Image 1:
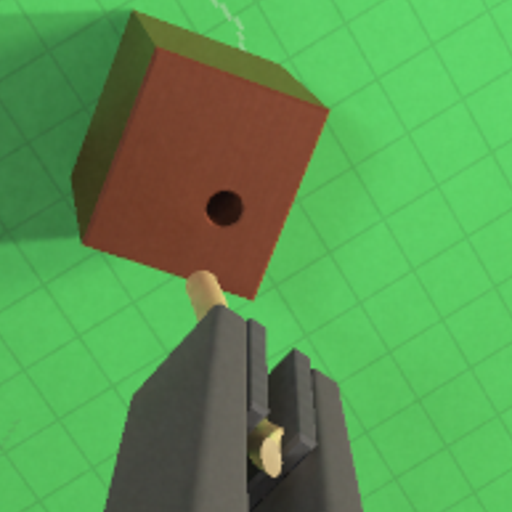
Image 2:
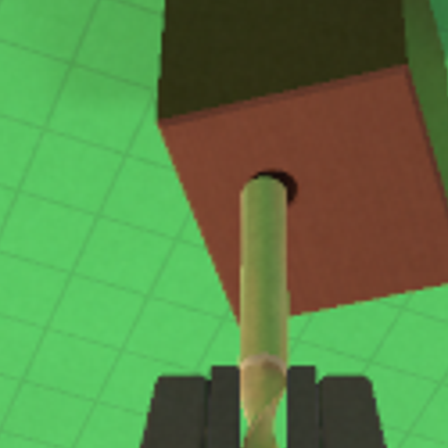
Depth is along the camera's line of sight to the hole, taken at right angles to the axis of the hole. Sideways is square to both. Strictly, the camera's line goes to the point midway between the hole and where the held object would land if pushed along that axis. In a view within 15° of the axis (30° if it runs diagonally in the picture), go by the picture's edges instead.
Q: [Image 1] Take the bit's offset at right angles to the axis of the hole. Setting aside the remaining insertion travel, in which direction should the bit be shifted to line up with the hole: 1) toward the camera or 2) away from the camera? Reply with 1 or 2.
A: 1
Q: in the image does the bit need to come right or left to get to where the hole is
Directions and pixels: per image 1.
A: right
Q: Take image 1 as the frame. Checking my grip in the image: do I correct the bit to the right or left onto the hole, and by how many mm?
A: Right, 7 mm
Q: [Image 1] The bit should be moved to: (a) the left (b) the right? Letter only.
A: b
